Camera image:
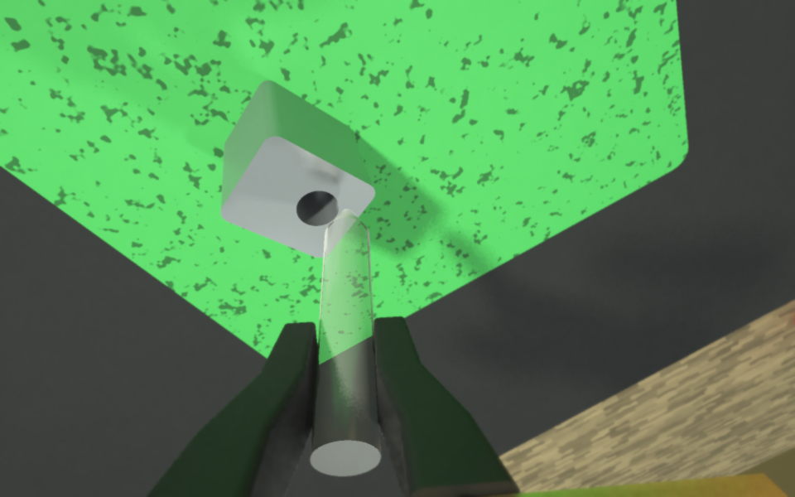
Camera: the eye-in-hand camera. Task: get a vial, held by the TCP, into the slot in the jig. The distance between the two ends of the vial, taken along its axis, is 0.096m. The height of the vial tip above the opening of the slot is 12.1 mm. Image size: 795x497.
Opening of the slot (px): (317, 208)
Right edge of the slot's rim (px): (338, 204)
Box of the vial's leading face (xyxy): [342, 208, 352, 217]

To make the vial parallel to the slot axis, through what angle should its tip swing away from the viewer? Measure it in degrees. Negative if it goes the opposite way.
-2

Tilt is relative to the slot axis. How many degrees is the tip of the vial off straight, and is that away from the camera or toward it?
2°, away from the camera
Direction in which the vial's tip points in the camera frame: [-0.08, -0.63, 0.77]
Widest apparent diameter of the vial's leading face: 10 px
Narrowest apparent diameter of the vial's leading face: 9 px

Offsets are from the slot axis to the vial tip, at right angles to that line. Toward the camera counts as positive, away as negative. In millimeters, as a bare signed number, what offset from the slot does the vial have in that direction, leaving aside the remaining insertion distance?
3.6

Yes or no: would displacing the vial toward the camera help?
No
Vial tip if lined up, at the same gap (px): (321, 227)

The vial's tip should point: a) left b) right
a
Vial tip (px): (347, 213)
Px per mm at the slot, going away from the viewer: 2.1
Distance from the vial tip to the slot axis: 0.0112 m
